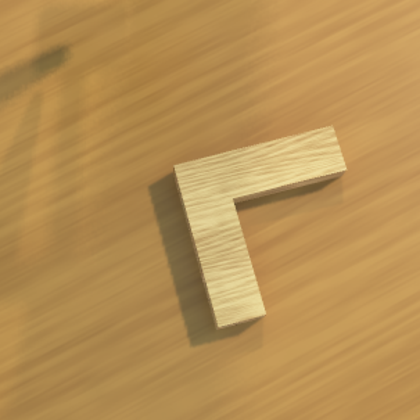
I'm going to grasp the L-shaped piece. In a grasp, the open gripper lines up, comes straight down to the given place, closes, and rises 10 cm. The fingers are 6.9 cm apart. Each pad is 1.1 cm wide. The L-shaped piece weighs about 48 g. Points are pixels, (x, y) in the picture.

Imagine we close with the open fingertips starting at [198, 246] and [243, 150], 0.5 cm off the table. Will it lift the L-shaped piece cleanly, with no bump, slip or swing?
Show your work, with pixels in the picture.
Way in: a finger hits the L-shaped piece at [203, 251].
Answer: No
